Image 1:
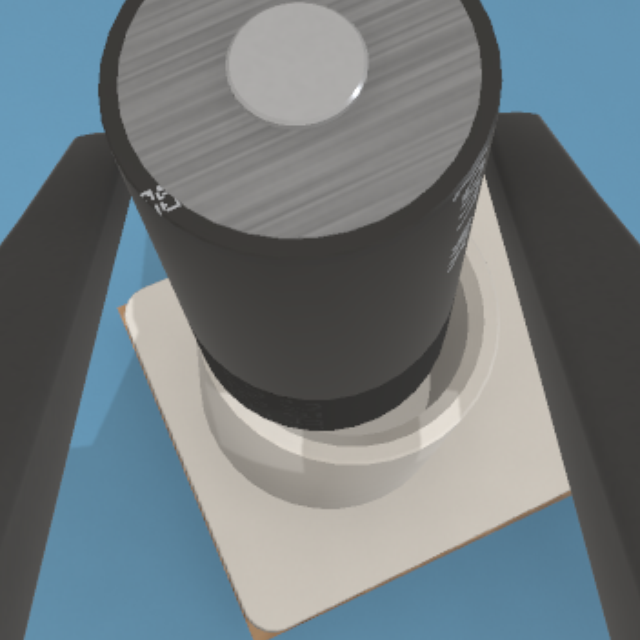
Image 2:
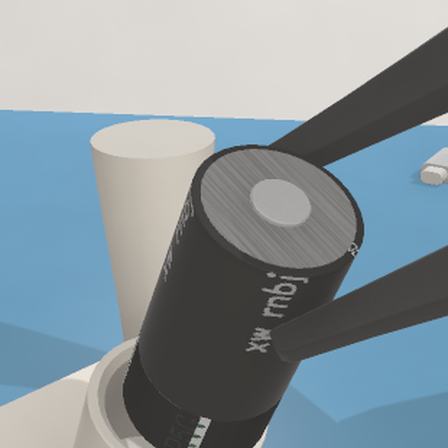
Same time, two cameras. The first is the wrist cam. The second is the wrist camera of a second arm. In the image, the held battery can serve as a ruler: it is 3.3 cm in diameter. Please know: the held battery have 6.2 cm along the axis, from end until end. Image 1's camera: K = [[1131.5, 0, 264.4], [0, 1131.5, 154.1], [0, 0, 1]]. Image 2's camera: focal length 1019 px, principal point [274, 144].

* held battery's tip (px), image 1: [320, 303]
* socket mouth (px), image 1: [347, 308]
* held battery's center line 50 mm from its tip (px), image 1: [303, 129]
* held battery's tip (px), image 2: [196, 397]
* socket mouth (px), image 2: [180, 400]
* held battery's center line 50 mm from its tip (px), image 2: [262, 245]
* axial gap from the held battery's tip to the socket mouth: 6.0 mm
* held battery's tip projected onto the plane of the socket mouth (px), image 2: [190, 415]
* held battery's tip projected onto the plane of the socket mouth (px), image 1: [316, 317]
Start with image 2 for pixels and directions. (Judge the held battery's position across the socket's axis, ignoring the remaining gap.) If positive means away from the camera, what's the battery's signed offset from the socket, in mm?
-3.0 mm
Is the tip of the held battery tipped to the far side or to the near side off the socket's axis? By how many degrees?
far side, 5 deg
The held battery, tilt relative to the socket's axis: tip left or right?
left
